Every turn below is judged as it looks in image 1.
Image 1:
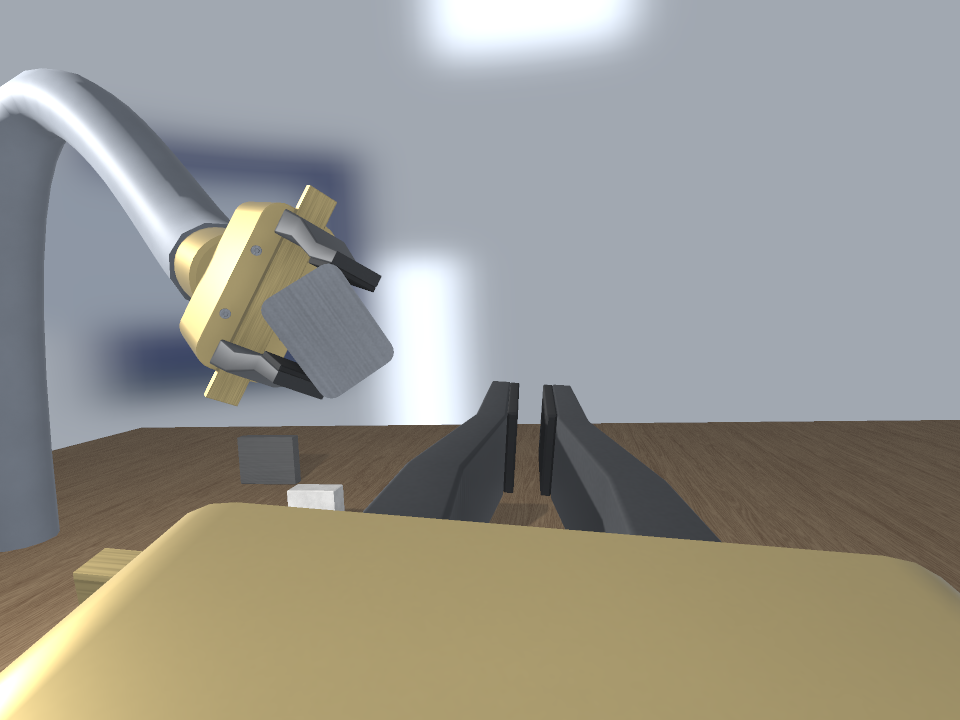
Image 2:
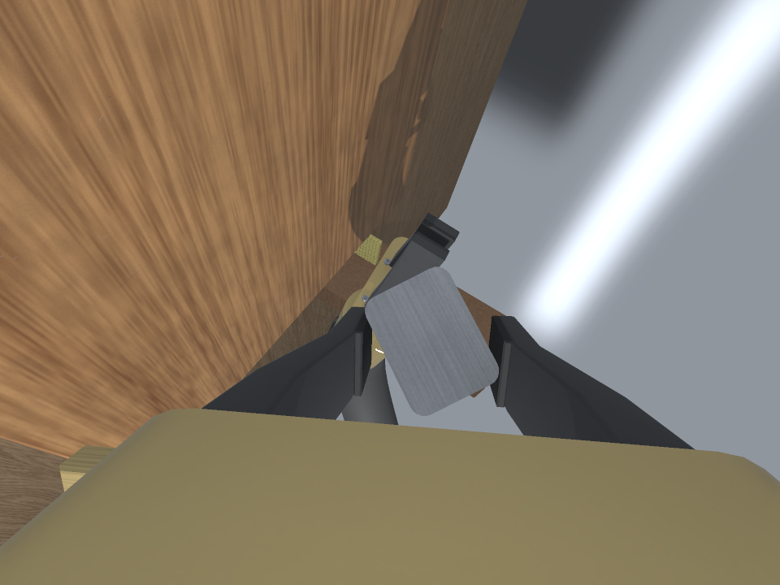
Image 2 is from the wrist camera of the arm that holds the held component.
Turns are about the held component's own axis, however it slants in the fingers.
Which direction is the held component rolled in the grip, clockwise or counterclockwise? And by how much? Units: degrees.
Clockwise, 30°
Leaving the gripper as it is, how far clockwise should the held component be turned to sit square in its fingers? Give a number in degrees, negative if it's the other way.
-30
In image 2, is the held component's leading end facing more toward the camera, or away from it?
Away
